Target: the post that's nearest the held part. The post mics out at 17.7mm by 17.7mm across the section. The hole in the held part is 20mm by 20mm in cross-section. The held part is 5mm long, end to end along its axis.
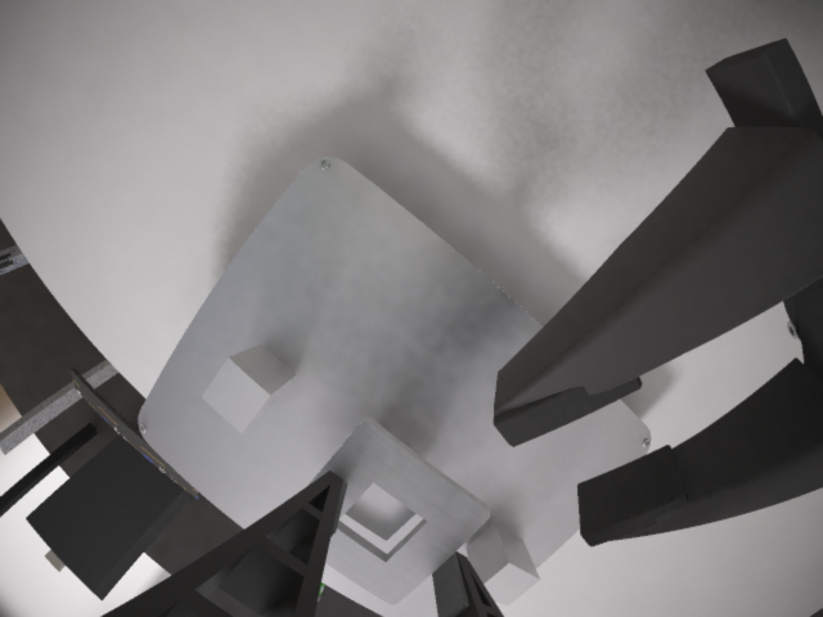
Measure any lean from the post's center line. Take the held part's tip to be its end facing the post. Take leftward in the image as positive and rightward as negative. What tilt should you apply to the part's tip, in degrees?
3°
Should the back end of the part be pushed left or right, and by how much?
Right, 3°
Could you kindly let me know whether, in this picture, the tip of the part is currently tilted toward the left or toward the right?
The tip is tilted toward the right.
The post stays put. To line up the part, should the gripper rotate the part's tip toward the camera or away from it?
Rotate the tip 6° toward the camera.
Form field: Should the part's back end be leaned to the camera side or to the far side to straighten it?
The back end should be leaned 6° to the far side.
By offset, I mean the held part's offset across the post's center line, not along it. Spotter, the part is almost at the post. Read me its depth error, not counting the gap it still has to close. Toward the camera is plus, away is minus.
+2 mm
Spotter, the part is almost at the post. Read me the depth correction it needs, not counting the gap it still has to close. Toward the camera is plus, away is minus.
-2 mm
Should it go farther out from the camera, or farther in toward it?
Farther out from the camera, 2 mm.
